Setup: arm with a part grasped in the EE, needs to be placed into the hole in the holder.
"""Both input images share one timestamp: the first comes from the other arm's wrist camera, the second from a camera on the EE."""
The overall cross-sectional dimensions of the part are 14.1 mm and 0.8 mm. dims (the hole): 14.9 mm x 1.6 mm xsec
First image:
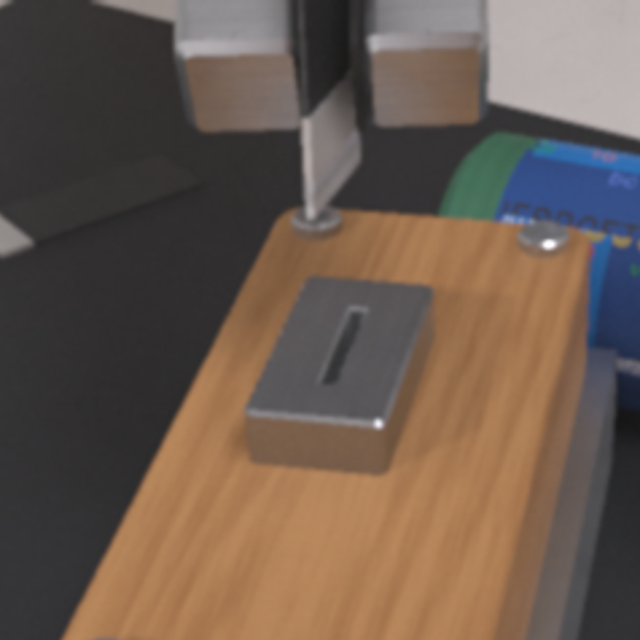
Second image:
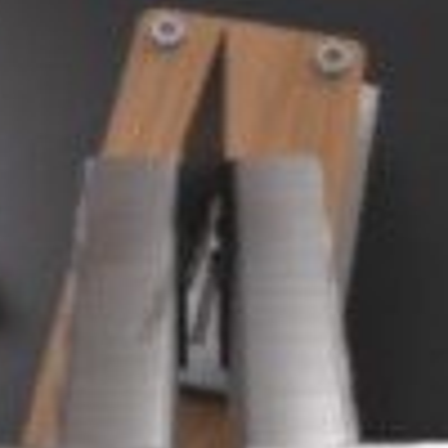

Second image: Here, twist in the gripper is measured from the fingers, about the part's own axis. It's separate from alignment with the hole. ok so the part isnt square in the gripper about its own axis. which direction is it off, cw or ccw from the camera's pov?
cw
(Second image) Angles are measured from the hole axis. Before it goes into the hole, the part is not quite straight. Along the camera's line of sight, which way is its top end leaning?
Toward the camera
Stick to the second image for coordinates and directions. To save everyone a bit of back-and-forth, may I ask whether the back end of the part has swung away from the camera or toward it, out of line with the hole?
Toward
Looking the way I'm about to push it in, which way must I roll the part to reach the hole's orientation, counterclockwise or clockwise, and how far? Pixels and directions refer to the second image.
Counterclockwise, 6.0°.
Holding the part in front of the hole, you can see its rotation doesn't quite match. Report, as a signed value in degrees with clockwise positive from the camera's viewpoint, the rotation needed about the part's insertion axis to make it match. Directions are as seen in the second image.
-6.0 degrees
